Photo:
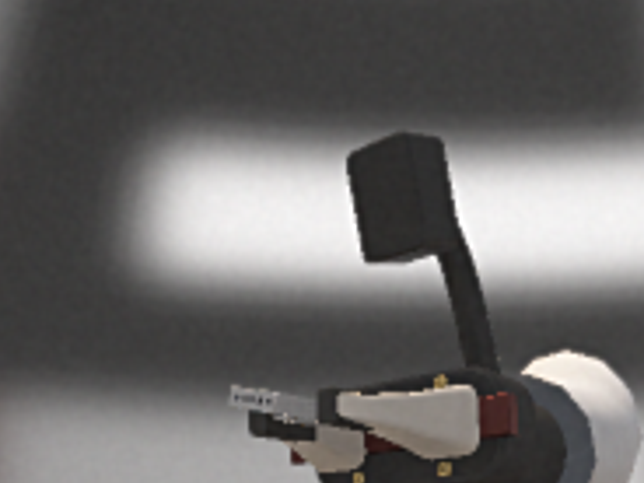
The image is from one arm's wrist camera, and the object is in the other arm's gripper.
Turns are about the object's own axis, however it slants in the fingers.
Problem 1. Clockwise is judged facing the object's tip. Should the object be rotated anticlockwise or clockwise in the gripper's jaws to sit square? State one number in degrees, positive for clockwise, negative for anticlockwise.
-14
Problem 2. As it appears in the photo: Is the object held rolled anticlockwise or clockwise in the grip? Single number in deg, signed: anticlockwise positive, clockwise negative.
-14
